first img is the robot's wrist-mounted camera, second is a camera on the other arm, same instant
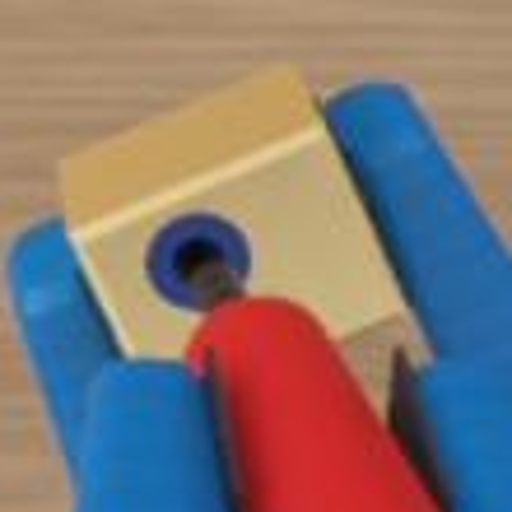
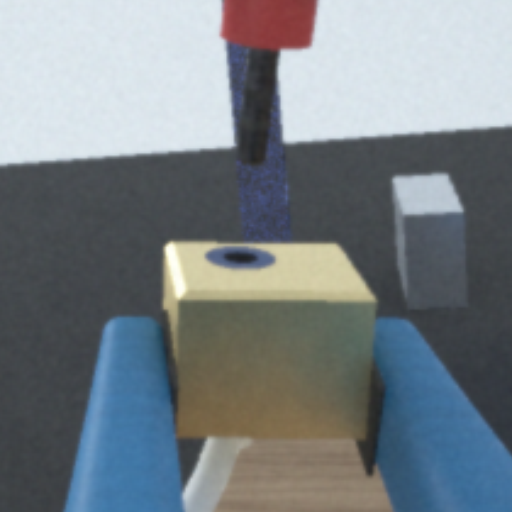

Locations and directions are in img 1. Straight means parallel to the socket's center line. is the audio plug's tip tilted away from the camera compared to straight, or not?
no

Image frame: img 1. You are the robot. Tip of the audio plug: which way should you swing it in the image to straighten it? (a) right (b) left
a

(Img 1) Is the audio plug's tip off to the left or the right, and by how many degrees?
The left, 4°

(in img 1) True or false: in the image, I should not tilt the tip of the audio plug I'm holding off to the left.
True

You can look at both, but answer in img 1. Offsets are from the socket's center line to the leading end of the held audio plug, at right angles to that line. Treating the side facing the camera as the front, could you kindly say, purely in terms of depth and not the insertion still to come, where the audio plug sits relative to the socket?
In front of it

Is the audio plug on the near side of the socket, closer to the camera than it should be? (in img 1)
Yes
